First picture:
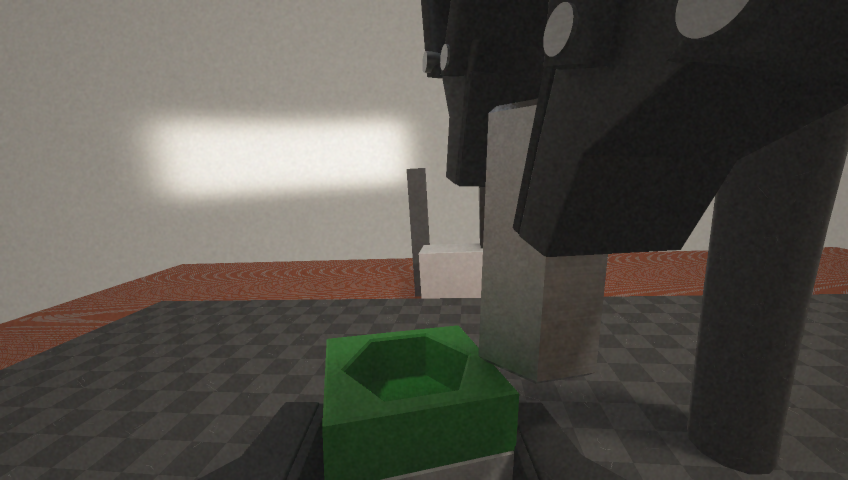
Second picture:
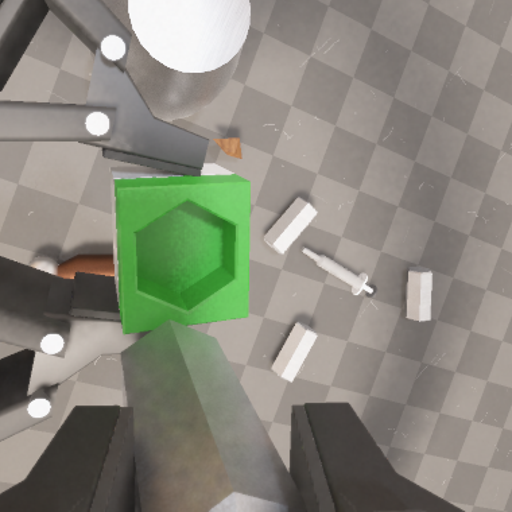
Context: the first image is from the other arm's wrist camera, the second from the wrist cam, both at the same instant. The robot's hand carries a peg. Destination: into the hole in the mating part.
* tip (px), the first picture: (532, 354)
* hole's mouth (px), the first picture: (409, 360)
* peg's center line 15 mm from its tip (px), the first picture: (537, 280)
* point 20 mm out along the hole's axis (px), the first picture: (409, 257)
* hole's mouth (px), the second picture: (188, 258)
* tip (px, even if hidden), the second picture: (169, 366)
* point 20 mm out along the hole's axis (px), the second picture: (213, 298)
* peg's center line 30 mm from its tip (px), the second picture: (203, 478)
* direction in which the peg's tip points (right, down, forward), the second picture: [-0.29, -0.18, 0.94]
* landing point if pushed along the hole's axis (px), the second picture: (168, 365)
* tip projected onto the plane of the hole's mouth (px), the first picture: (532, 357)
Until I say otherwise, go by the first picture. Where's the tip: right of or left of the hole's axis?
right
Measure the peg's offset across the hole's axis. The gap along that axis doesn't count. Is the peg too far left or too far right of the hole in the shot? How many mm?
Right, 23.5 mm
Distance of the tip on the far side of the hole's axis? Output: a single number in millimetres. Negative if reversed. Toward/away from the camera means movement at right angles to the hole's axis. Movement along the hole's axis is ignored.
+5.6
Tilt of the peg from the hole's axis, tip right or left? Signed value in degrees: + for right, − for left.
0
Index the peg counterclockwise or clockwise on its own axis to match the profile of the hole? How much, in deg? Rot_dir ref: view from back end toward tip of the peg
0°
